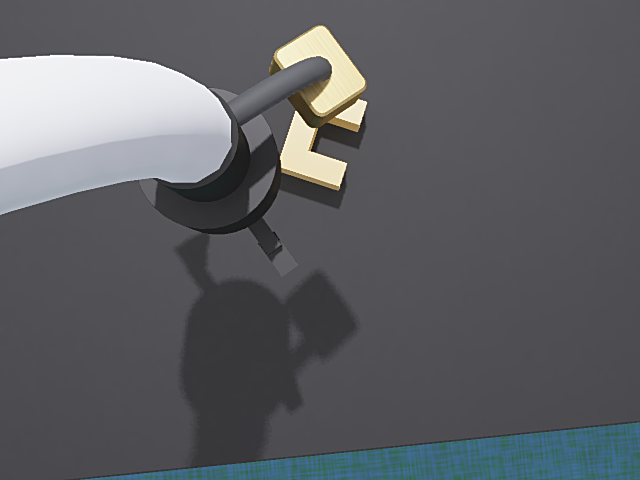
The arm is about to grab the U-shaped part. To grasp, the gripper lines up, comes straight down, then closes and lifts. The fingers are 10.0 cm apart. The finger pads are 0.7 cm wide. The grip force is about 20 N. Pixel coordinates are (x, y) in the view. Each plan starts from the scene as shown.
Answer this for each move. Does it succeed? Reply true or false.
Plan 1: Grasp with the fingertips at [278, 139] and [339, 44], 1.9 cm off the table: false
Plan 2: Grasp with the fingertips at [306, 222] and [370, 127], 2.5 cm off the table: true
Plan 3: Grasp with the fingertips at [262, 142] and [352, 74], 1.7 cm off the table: false
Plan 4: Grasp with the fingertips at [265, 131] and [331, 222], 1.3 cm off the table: false
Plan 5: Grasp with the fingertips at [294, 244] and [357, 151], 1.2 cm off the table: true
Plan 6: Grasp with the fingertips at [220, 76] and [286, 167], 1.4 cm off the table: false
